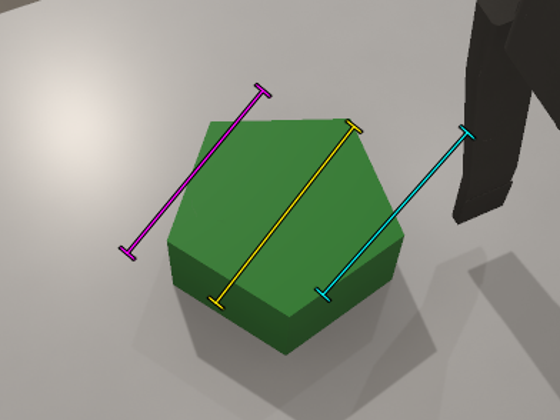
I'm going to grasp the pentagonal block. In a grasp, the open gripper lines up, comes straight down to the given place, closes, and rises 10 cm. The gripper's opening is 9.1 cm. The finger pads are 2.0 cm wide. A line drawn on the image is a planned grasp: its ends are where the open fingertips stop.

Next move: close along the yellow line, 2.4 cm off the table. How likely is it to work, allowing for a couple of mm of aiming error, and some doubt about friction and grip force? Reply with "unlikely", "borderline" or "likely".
likely
